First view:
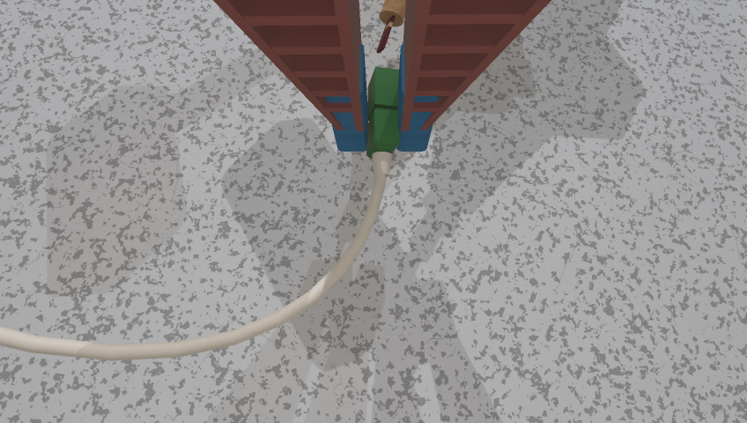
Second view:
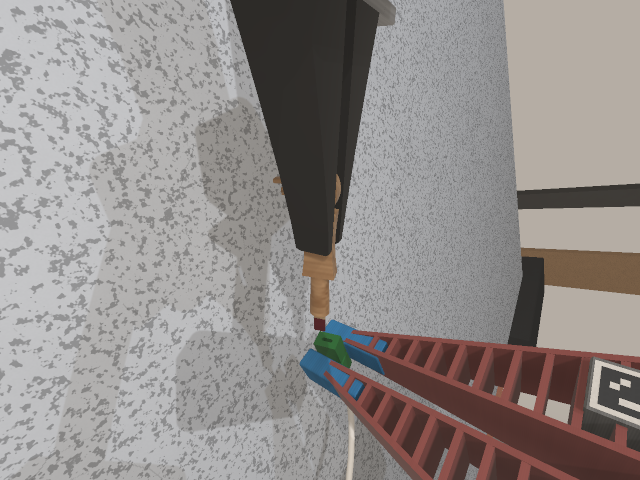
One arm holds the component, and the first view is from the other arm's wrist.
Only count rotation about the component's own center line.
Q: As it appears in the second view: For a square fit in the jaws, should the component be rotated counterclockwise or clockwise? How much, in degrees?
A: 9° clockwise
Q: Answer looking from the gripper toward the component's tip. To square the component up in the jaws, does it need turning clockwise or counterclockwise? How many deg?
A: 9° clockwise
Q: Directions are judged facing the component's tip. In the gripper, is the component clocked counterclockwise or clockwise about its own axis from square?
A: clockwise
